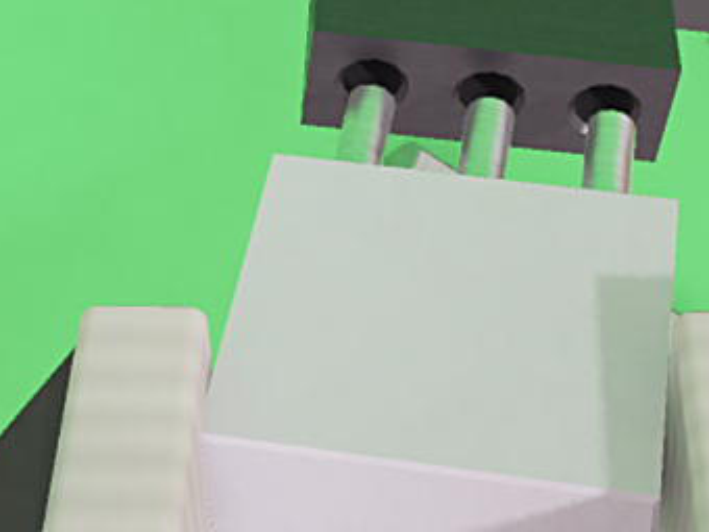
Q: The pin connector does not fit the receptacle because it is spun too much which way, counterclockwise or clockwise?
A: counterclockwise
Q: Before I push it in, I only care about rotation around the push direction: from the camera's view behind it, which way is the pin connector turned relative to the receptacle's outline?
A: Counterclockwise
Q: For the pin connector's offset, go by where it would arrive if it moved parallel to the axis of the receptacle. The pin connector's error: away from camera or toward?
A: Toward the camera.
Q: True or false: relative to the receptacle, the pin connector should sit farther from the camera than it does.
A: True
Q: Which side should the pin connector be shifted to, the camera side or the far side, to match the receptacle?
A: The far side, 1.4 mm.
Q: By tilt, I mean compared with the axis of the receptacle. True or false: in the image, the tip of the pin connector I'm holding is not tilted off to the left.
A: True
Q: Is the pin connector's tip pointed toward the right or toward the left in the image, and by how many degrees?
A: Toward the right, 8°
